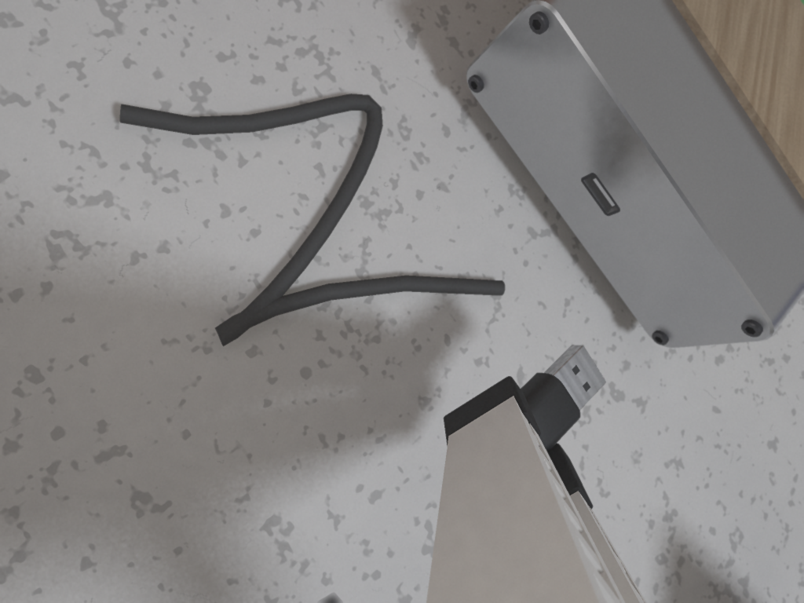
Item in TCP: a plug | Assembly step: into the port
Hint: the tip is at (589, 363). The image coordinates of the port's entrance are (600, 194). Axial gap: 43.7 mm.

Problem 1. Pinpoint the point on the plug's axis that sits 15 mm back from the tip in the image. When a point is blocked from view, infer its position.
(551, 402)
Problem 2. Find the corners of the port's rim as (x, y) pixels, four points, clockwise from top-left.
(583, 180), (593, 175), (618, 209), (607, 213)
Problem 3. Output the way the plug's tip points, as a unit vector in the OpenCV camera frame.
[0.72, -0.60, 0.34]
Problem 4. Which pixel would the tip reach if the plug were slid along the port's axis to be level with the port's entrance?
(681, 260)
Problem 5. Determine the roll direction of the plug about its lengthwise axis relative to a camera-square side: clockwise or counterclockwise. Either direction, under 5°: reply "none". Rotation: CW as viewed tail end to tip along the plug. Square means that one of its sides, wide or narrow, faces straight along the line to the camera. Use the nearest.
clockwise
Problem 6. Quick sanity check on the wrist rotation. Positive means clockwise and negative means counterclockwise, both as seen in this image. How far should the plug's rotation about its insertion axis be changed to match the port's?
-6.0°
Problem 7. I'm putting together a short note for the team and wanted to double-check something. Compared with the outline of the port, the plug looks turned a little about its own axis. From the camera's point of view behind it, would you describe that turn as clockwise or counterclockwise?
Clockwise
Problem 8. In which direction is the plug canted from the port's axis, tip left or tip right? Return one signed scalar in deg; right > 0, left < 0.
1.8
